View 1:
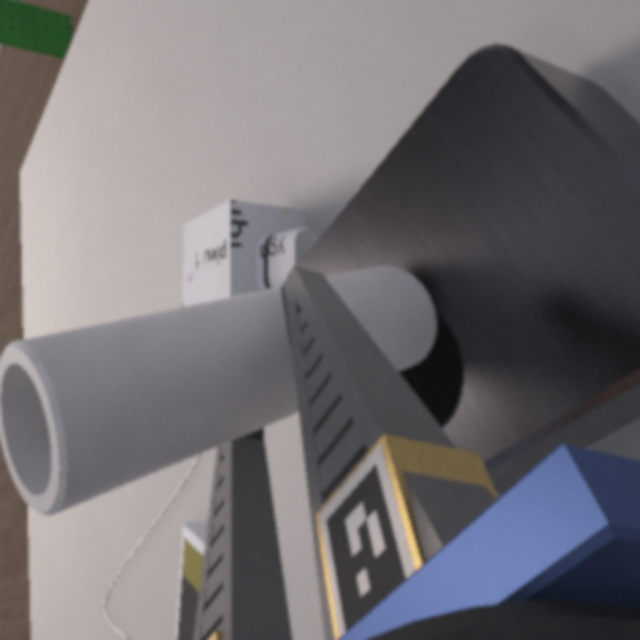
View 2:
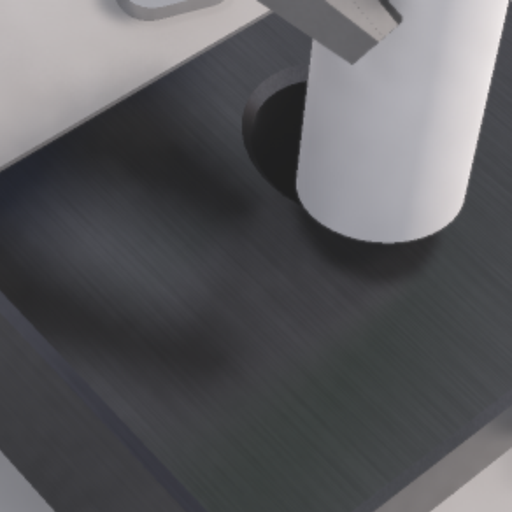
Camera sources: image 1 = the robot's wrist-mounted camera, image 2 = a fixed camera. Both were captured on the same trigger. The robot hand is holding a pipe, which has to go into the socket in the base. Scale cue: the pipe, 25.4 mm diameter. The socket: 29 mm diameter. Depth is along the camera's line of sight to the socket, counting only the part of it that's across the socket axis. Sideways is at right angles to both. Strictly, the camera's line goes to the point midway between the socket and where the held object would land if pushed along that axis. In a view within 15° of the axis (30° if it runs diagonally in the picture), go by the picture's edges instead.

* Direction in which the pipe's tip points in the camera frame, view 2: [0.08, 0.65, 0.76]

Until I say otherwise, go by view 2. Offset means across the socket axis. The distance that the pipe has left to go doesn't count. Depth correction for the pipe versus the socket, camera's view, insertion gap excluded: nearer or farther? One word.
farther

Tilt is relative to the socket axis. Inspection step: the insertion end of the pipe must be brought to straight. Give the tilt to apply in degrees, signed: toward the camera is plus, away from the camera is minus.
-5°
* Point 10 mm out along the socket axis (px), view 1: [377, 368]

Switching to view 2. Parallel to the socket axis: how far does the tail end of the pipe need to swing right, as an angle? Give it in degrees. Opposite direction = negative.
12
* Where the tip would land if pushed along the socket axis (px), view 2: [373, 198]
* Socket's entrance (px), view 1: [407, 366]
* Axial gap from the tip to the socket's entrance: 3.1 mm

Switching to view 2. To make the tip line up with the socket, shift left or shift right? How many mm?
8.3 mm left
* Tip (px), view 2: [379, 186]
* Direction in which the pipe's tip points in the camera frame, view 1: [0.74, -0.09, 0.66]
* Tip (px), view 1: [390, 316]
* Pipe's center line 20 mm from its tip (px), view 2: [397, 82]
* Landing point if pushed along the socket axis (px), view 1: [398, 316]
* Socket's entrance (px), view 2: [342, 139]
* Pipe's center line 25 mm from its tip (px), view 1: [323, 337]

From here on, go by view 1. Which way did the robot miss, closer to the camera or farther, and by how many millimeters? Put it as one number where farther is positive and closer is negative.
+1.9 mm

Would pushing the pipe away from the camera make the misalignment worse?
Yes

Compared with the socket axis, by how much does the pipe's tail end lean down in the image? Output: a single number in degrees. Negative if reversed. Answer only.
11

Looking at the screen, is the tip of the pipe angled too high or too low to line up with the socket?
Too high
